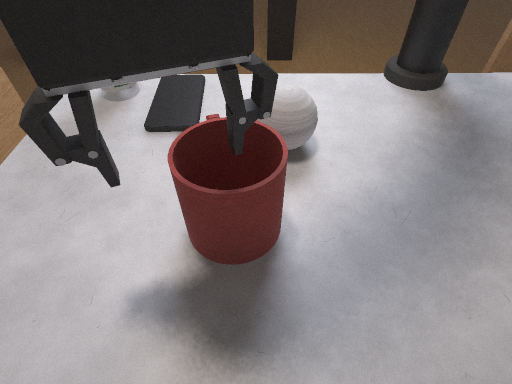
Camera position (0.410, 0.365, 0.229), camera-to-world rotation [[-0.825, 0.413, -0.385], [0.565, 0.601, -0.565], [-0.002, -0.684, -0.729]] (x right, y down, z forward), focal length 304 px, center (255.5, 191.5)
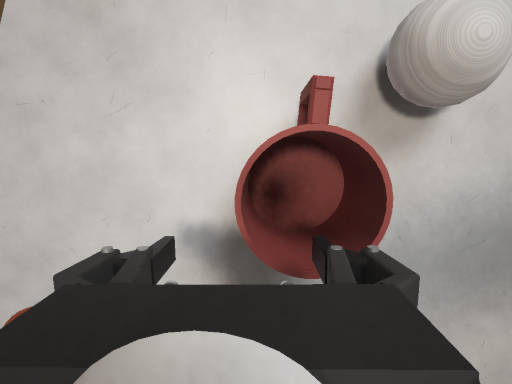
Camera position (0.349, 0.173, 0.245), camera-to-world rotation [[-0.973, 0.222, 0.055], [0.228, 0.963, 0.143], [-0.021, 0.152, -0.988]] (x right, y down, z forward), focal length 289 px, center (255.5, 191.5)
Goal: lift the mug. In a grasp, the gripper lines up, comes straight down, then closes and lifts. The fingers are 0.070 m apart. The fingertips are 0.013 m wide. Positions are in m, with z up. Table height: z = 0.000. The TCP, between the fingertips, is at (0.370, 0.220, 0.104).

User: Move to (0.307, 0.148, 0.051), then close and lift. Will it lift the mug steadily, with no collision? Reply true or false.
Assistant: true

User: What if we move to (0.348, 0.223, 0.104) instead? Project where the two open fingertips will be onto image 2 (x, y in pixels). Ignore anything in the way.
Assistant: (216, 244) and (355, 244)

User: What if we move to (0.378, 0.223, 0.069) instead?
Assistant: (180, 236) and (291, 236)

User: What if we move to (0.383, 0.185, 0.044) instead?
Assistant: (168, 177) and (268, 176)

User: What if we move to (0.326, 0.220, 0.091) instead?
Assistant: (259, 223) and (388, 222)

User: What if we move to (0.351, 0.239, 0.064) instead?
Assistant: (229, 248) and (337, 248)

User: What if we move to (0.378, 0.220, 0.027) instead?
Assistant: (194, 216) and (284, 215)

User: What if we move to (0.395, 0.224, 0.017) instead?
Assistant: (179, 222) and (264, 221)

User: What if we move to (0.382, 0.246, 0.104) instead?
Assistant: (165, 298) and (298, 298)
